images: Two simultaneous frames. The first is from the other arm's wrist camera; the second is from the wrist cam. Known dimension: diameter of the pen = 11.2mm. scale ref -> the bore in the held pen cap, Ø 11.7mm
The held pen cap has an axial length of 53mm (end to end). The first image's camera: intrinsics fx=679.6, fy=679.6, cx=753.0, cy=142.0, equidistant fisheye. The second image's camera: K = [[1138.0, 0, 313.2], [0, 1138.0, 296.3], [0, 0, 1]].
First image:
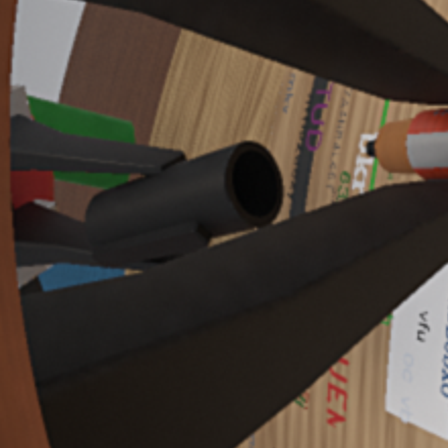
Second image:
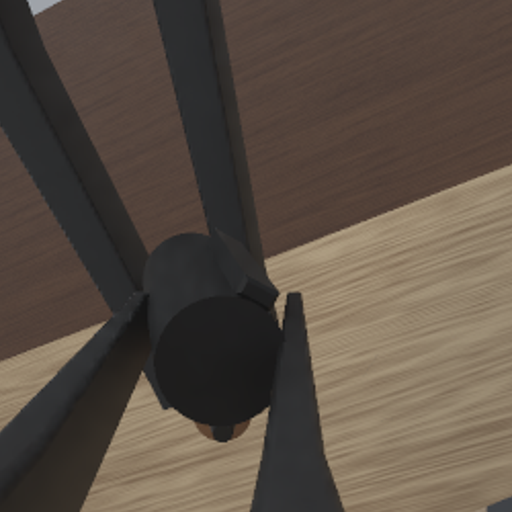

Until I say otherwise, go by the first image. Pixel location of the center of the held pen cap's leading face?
[255, 183]
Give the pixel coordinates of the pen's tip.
[370, 148]
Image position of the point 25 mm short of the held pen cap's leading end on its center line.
[177, 205]
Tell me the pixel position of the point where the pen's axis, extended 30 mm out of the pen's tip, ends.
[285, 154]
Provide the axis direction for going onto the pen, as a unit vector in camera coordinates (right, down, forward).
[0.97, -0.05, -0.23]
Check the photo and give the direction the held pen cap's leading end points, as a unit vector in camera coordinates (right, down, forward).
[0.98, -0.20, -0.08]
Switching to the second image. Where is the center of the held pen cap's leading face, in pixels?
[190, 279]
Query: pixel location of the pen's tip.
[222, 434]
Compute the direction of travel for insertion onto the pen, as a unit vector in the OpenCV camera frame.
[-0.08, -0.38, 0.92]
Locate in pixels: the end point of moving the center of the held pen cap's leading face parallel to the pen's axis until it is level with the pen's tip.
[191, 276]
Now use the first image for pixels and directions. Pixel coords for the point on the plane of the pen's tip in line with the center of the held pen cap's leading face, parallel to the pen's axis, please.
[261, 183]
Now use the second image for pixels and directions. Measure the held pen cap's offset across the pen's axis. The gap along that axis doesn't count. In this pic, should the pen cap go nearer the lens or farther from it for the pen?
Farther
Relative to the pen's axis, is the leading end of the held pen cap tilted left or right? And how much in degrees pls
5° left
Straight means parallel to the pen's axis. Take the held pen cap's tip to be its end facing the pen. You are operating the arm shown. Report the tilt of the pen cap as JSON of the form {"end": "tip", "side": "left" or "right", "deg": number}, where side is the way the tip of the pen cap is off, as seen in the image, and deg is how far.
{"end": "tip", "side": "left", "deg": 5}
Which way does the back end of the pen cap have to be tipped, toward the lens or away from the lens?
Away from the lens
